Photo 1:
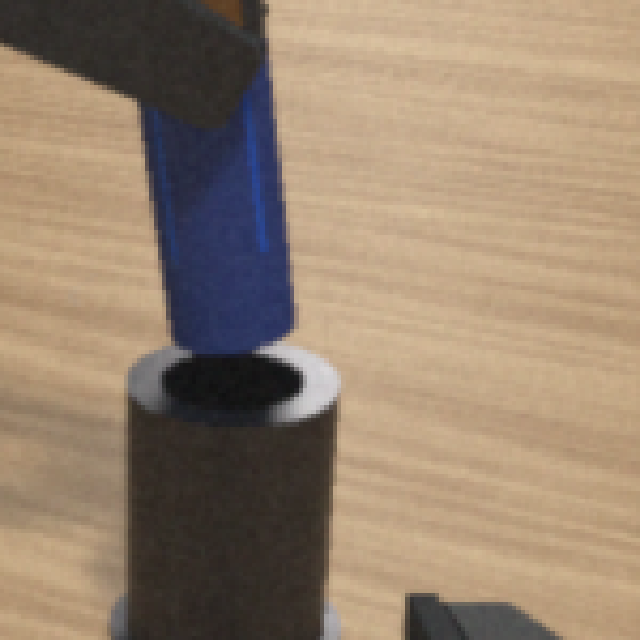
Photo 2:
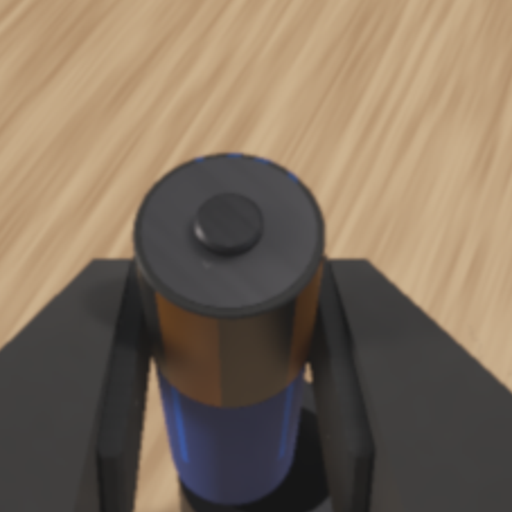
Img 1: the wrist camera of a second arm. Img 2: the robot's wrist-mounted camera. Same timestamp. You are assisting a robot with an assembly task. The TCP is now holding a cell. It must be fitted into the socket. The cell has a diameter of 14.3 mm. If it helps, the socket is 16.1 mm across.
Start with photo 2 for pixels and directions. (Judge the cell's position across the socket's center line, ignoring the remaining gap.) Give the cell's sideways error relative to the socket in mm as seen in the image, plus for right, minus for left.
-5.2 mm
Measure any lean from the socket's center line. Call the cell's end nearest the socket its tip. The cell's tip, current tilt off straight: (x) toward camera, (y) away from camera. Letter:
y
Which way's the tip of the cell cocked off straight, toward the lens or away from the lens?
Away
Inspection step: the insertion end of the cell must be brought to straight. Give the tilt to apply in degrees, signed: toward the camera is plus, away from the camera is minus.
8.3°
